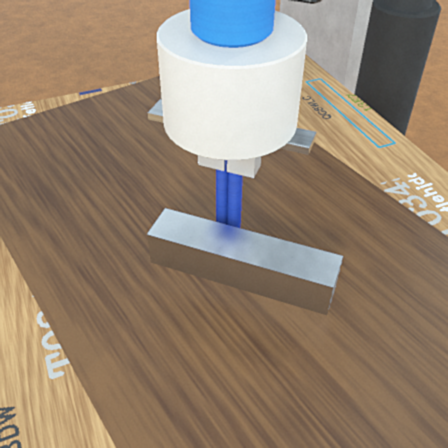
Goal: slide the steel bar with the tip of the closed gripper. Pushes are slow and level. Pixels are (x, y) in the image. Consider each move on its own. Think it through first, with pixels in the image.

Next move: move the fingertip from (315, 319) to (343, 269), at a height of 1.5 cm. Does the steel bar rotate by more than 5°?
Center of mass: (242, 259)
Looking along the push, its line passes 6.5 cm right of the center of mass.
Pushing on the right turns it counterclockwise.
Answer: Yes.

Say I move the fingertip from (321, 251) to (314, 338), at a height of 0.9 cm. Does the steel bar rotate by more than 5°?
Center of mass: (242, 259)
Looking along the push, its line passes 5.4 cm left of the center of mass.
Pushing on the left turns it clockwise.
Answer: Yes.

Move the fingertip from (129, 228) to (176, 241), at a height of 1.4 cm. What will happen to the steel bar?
Center of mass: (242, 259)
The line of the push goes through the center of mass.
That leaves almost no lever to turn it.
Answer: It slides along with almost no turn.

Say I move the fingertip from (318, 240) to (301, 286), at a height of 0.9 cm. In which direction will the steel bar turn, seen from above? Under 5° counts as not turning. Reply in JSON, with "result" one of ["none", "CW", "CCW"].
Center of mass: (242, 259)
Looking along the push, its line passes 4.5 cm left of the center of mass.
Pushing on the left turns it clockwise.
Answer: {"result": "CW"}

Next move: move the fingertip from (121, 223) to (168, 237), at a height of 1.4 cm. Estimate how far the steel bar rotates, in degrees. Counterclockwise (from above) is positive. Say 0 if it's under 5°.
Center of mass: (242, 259)
The line of the push goes through the center of mass.
That leaves almost no lever to turn it.
Answer: 0

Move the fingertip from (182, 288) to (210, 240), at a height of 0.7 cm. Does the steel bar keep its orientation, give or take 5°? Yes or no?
Center of mass: (242, 259)
Looking along the push, its line passes 3.1 cm left of the center of mass.
Pushing on the left turns it clockwise.
Answer: No

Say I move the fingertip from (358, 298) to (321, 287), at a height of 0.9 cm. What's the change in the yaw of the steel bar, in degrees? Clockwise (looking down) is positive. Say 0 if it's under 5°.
Center of mass: (242, 259)
The line of the push goes through the center of mass.
That leaves almost no lever to turn it.
Answer: 0

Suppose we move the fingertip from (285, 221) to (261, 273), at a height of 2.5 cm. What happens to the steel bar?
Center of mass: (242, 259)
Looking along the push, its line passes 1.9 cm left of the center of mass.
Pushing on the left turns it clockwise.
Answer: It slides, and turns clockwise by about 30° (seen from above).
